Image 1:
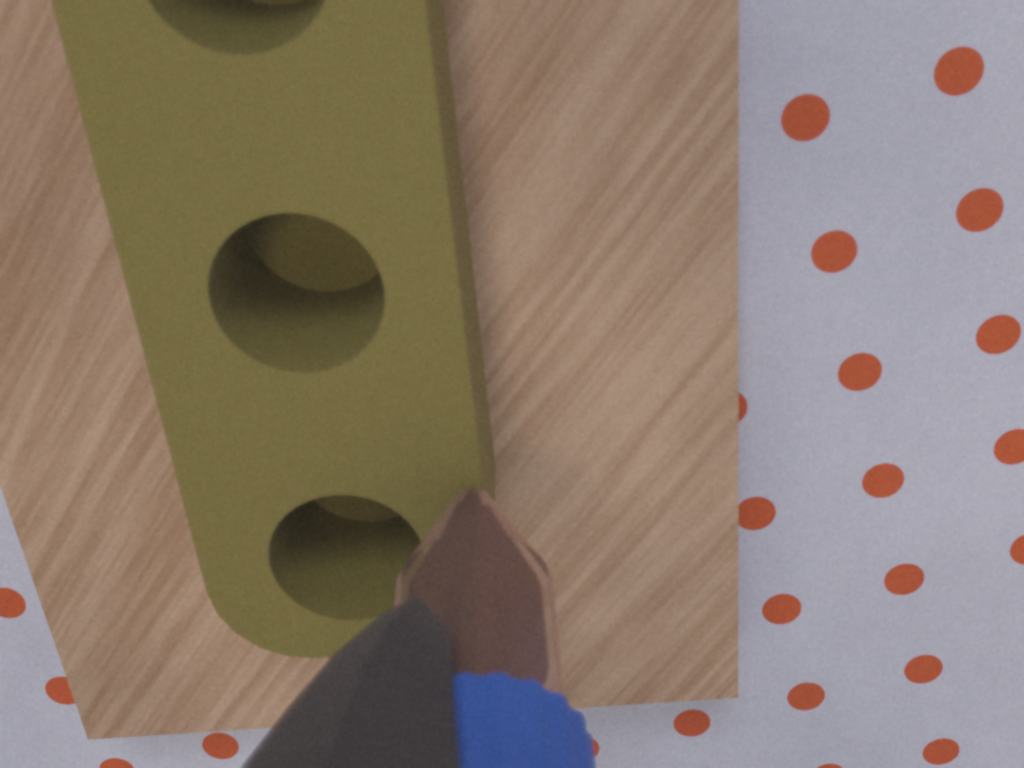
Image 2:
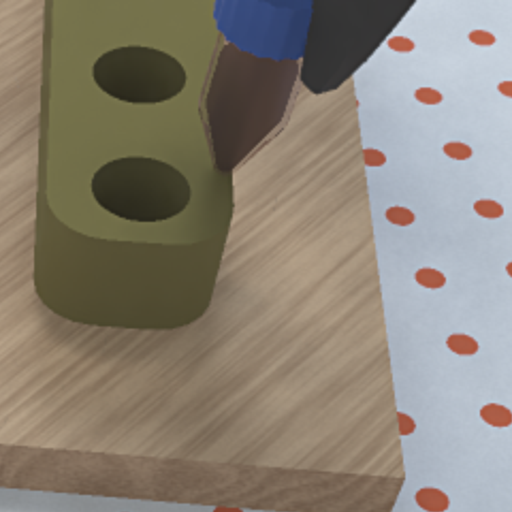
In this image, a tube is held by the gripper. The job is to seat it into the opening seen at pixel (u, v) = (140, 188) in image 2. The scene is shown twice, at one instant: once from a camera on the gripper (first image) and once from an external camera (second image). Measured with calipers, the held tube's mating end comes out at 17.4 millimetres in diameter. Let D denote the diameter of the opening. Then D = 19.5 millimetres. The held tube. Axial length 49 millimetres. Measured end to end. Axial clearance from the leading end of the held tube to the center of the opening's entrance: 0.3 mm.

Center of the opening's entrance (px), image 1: (346, 559)
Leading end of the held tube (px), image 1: (472, 501)
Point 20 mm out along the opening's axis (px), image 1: (326, 670)
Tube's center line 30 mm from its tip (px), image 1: (477, 690)
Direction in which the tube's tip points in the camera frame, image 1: [-0.04, -0.56, 0.83]
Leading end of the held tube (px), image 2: (224, 168)
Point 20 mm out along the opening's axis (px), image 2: (157, 107)
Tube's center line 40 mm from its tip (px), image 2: (276, 9)
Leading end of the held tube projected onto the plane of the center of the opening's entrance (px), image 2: (224, 169)
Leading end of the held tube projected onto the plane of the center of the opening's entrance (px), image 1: (472, 500)
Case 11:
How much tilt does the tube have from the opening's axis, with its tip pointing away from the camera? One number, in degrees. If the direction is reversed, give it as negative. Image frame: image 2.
4
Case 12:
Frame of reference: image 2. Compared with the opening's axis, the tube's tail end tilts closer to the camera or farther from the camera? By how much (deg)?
Closer, 4°
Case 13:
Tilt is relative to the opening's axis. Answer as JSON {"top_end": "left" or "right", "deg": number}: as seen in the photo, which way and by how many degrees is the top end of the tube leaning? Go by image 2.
{"top_end": "right", "deg": 3}
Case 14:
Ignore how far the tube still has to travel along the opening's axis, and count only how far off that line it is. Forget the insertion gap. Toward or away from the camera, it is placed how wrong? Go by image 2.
Too far away from the camera
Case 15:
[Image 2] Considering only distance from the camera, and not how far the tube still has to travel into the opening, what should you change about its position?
Move it closer to the camera
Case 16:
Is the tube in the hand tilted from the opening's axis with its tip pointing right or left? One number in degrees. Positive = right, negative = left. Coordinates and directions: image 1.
-3
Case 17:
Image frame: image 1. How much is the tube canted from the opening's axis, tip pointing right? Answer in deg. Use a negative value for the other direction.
-3
